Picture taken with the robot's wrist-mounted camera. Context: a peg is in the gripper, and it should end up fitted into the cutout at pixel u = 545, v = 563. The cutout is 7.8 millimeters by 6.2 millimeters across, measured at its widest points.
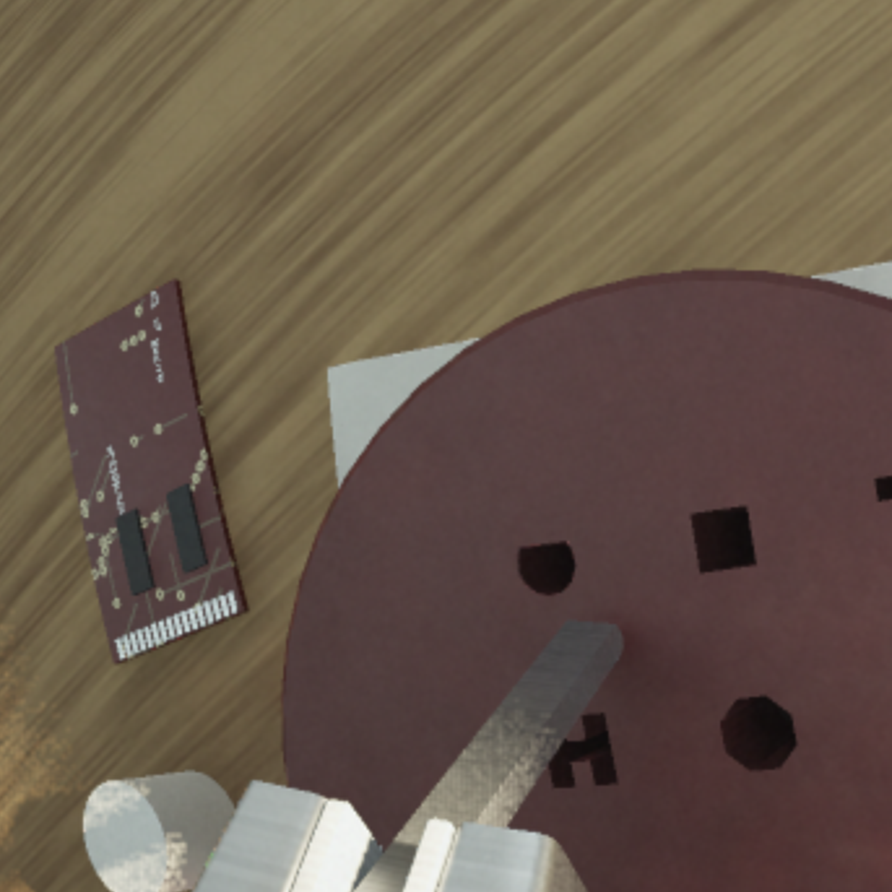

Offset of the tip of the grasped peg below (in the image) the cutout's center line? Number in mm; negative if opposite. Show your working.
Tip at (593, 638), cutout at (545, 563)
Gap along the axis ≈ 2.8 mm
Pushed straight in, it lands at (602, 635)
Its miss has a component of 81.6 px toward the bottom of the picture
Scale that way ≈ 8.26 px/mm
Offset = 81.6 / 8.26 = 9.9 mm
=> 9.9
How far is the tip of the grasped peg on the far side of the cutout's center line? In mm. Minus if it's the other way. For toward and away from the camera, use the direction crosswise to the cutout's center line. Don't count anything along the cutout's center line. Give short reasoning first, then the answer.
Tip at (593, 638), cutout at (545, 563)
Gap along the axis ≈ 2.8 mm
Pushed straight in, it lands at (602, 635)
Its miss has a component of 40.0 px to the near side
Scale that way ≈ 7.37 px/mm
Offset = 40.0 / 7.37 = 5.4 mm
=> -5.4
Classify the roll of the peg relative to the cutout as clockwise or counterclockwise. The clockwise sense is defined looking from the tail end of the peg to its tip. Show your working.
Across its tip, its midline runs from (564, 635) to (623, 640)
Matched to the cutout, that would run from (565, 641) to (621, 635)
So it's rolled about 11° clockwise
=> clockwise
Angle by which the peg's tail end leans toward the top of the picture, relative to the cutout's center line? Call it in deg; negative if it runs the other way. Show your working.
Tip at (593, 638)
30 mm back along its center line: (496, 770)
If it were straight, that would be at (476, 669)
The difference has a component of 105.2 px toward the bottom of the picture
At about 10.25 px/mm, that's 105.2 / 10.25 = 10.3 mm
Its tail end leans asin(10.3 / 30) = 20° that way, so its tip points toward the top of the picture
=> -20
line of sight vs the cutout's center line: 25°
